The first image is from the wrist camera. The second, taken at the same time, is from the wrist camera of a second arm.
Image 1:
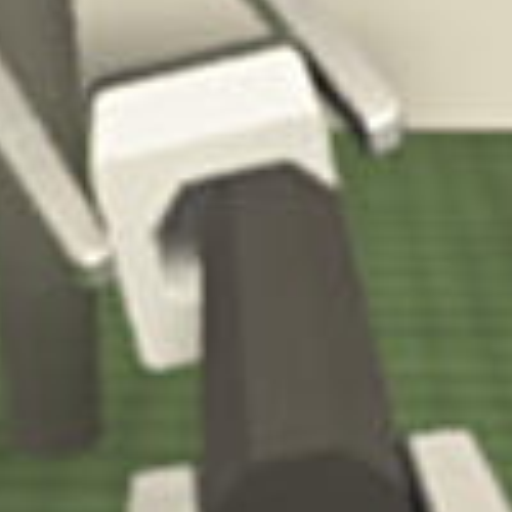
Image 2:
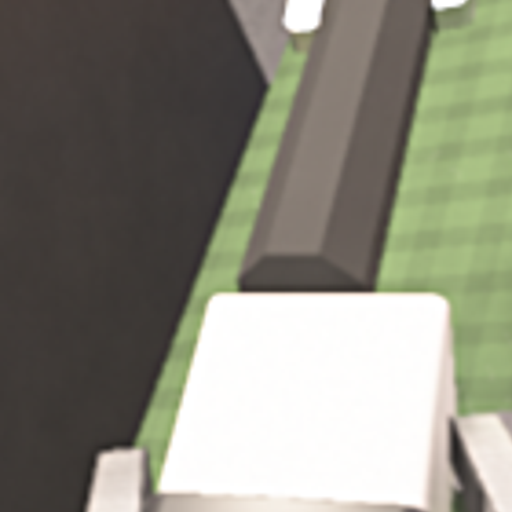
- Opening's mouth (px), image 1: (229, 245)
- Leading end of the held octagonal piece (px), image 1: (273, 231)
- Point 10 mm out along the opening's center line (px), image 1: (233, 269)
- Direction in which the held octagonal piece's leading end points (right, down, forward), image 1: [-0.02, -0.54, 0.84]
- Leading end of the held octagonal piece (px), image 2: (302, 301)
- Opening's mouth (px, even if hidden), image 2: (339, 372)
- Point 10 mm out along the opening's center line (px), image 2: (348, 324)
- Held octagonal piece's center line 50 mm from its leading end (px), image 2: (356, 100)
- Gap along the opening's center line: 10.8 mm
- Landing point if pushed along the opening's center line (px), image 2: (291, 352)
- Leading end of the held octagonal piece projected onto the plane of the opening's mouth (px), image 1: (267, 206)

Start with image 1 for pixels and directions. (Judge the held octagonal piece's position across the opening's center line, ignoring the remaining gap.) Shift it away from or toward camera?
Away

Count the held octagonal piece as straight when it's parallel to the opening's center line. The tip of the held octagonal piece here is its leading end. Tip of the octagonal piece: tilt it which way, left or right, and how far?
2° to the left

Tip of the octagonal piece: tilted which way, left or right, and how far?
2° to the right

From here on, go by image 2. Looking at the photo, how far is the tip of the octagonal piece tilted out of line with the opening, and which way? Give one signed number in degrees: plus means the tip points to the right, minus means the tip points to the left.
-2°

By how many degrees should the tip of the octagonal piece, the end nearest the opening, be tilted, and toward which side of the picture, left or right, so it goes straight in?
2° to the right

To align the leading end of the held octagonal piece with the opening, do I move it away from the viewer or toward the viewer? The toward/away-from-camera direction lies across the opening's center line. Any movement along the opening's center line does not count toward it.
Away
